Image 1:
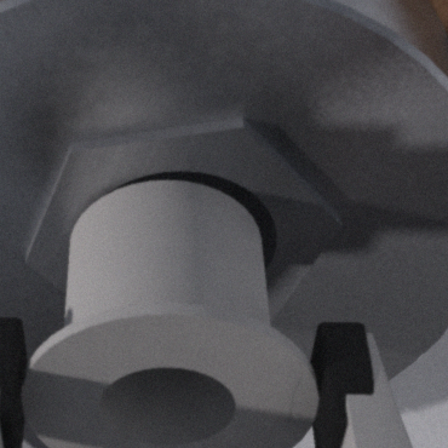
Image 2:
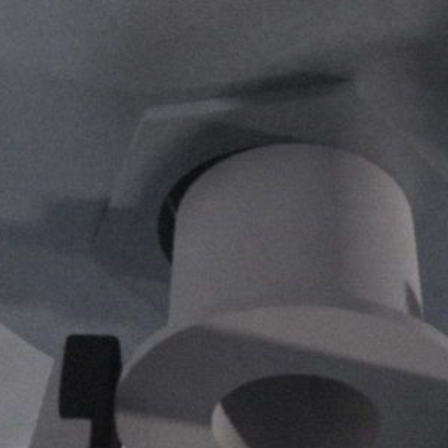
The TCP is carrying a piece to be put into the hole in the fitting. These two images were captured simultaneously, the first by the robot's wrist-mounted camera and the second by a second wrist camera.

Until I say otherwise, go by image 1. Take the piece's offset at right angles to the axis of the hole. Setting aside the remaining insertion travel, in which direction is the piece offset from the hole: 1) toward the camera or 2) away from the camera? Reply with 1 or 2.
2
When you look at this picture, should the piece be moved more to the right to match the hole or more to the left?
right
